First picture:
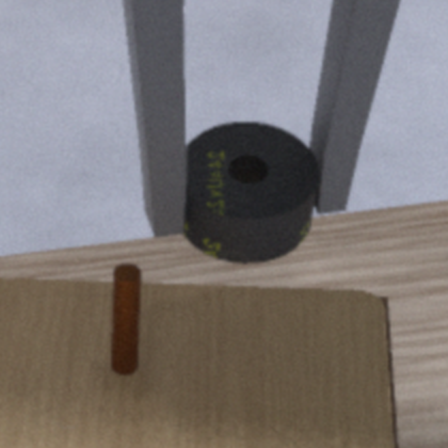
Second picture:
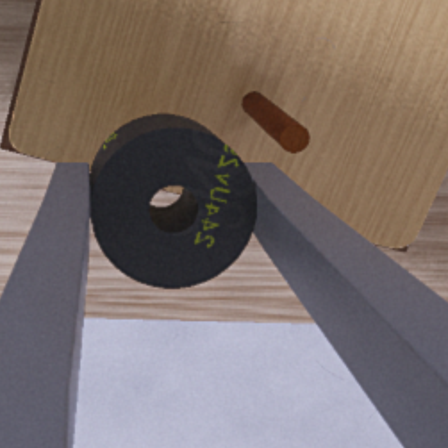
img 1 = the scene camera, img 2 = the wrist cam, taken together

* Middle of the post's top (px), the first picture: (127, 272)
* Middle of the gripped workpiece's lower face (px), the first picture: (243, 214)
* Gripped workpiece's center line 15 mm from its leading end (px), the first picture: (247, 178)
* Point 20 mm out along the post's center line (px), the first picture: (129, 219)
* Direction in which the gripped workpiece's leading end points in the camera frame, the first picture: [0.05, 0.63, 0.78]
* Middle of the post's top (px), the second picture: (295, 139)
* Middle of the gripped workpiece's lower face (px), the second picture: (161, 185)
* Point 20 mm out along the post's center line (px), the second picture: (326, 166)
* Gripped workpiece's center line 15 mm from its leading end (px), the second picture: (171, 204)
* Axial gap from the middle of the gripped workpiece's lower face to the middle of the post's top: 0.006 m
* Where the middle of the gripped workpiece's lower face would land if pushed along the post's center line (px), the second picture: (158, 177)
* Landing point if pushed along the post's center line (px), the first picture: (242, 229)
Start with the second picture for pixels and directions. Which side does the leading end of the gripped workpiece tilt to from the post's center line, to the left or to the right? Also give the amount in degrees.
Left, 1 degree
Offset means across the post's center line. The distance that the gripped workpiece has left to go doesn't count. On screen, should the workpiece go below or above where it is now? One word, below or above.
above
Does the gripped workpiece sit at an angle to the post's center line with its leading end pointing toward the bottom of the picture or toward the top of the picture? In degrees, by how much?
Down, 6 degrees
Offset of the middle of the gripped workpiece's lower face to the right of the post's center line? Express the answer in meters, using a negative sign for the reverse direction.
-0.037
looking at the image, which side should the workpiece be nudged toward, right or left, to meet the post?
right
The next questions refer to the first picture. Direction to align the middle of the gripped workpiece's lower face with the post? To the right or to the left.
Left
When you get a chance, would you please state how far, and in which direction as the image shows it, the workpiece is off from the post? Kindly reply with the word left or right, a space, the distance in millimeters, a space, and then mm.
right 32 mm
